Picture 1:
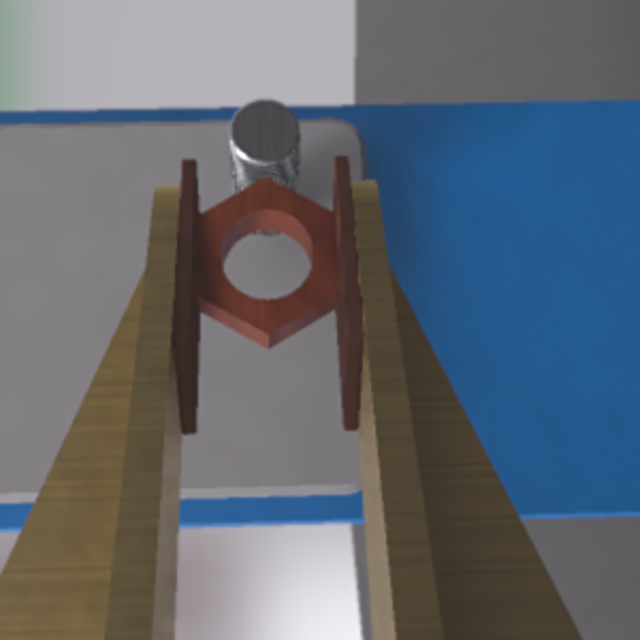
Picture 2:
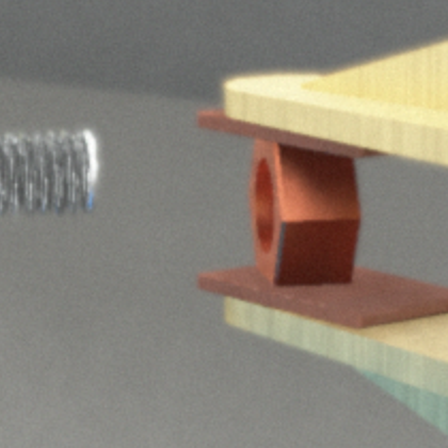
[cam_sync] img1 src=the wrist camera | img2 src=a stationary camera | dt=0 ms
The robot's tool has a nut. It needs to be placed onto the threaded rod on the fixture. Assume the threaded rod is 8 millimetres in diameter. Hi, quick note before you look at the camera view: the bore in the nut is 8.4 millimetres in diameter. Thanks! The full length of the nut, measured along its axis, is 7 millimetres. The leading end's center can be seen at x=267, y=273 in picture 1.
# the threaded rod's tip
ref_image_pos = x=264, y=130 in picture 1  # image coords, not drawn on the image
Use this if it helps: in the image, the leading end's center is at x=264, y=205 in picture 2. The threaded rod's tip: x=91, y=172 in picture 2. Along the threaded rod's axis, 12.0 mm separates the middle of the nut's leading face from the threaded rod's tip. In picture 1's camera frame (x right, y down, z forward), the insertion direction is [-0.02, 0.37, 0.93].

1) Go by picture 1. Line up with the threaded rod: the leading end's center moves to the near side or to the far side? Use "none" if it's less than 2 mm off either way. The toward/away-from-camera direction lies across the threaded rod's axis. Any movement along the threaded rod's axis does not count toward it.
far side
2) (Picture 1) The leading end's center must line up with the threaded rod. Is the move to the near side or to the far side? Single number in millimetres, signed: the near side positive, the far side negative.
-19.2
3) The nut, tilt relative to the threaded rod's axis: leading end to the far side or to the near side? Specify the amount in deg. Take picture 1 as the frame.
0°
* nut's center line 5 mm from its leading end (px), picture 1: x=267, y=259
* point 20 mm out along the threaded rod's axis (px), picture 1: x=263, y=55
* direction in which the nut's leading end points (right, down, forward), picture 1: [-0.02, 0.37, 0.93]
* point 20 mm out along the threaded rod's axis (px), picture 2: x=308, y=167
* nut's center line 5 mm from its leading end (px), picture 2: x=321, y=204
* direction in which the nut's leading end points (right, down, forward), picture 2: [-0.94, 0.04, -0.33]
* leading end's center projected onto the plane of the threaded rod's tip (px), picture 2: x=124, y=209
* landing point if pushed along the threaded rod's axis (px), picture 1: x=268, y=302
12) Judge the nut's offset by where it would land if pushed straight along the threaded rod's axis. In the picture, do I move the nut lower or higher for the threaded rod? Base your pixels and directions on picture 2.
Move it higher in the picture.
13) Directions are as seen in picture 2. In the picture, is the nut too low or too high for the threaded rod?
It's too low in the picture.
